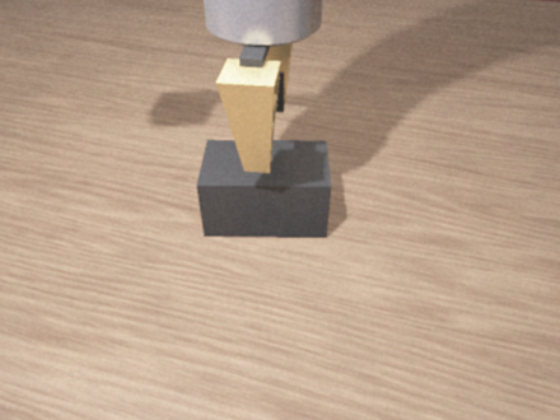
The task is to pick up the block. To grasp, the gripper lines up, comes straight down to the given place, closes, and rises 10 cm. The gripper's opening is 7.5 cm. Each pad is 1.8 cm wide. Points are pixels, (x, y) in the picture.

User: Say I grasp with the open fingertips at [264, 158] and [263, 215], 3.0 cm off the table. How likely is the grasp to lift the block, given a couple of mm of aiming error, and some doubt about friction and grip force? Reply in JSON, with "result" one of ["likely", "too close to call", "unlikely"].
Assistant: {"result": "likely"}
